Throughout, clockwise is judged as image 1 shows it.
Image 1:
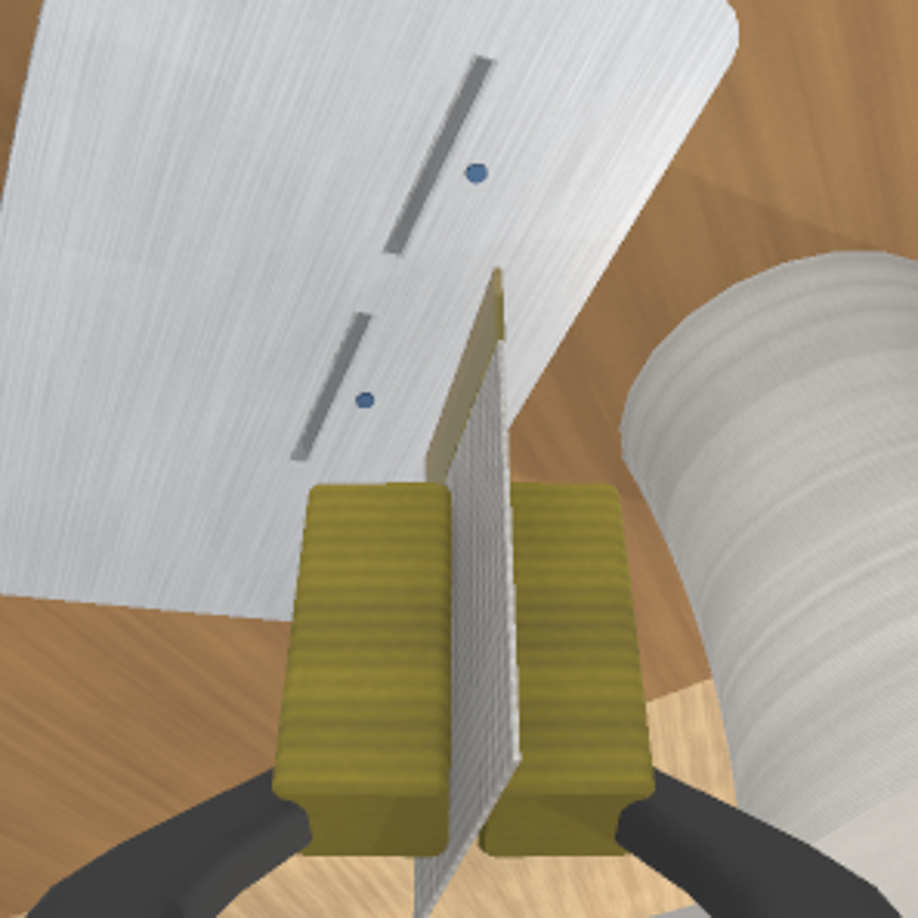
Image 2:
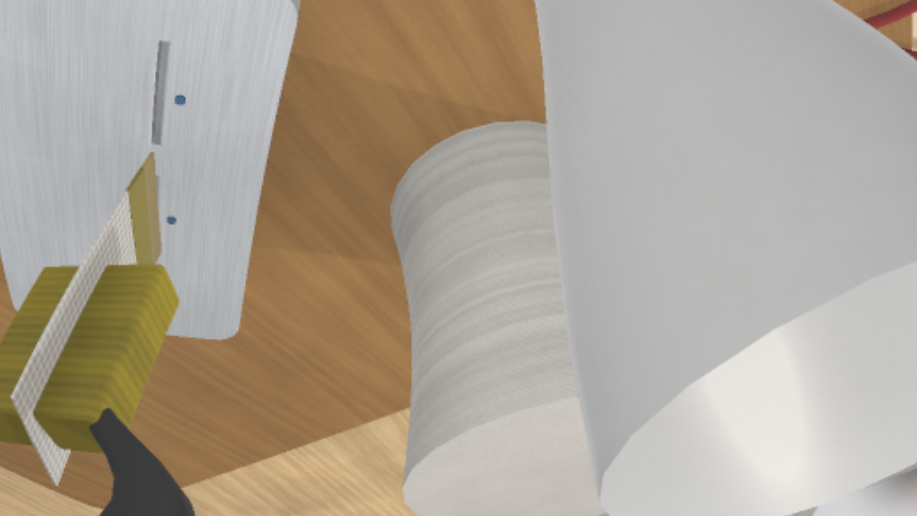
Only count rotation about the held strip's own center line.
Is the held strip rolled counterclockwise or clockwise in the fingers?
Clockwise
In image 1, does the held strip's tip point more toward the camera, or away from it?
Away
